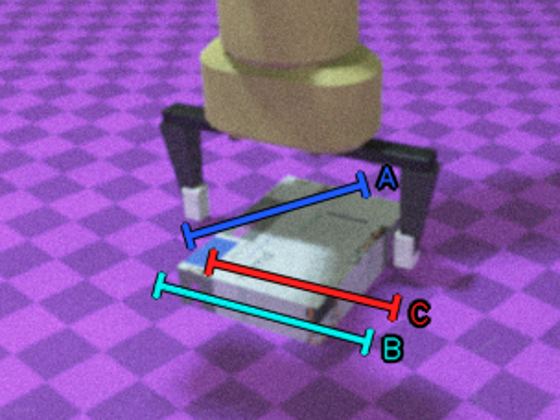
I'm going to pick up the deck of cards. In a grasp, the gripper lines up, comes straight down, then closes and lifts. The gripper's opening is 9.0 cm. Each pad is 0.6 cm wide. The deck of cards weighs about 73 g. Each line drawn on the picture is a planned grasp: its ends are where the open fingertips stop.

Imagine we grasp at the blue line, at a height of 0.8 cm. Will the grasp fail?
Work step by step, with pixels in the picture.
Open fingertips: [188, 236] and [363, 184]
Way in: clear.
The fingers overlap it by 1.0 cm from their tips.
They meet a corner or a slope.
That's too steep for friction to hold.
Answer: Yes.
